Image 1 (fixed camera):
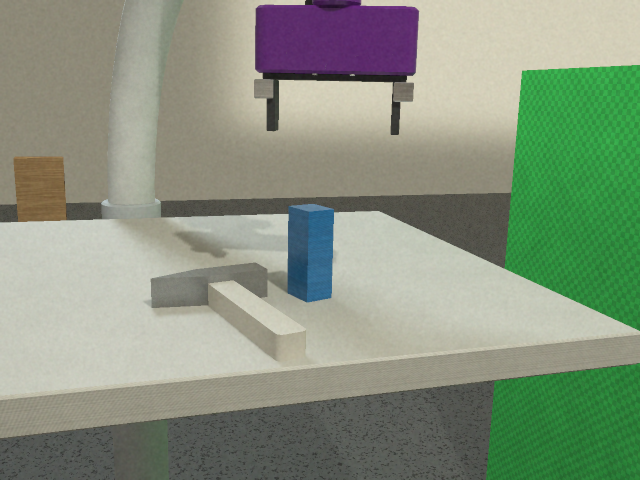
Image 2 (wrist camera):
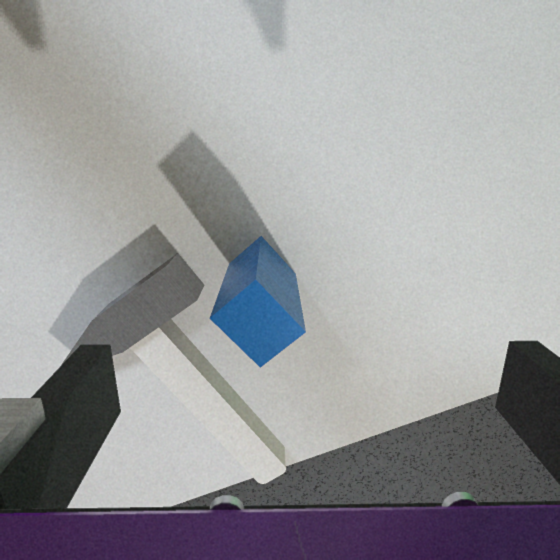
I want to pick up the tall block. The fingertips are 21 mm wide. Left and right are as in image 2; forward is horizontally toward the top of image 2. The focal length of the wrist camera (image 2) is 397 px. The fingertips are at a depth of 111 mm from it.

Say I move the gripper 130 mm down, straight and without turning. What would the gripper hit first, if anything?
The tall block

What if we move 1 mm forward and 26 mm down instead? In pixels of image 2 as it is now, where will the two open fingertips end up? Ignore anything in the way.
(145, 332) and (459, 329)

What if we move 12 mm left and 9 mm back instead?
(79, 406) and (454, 401)
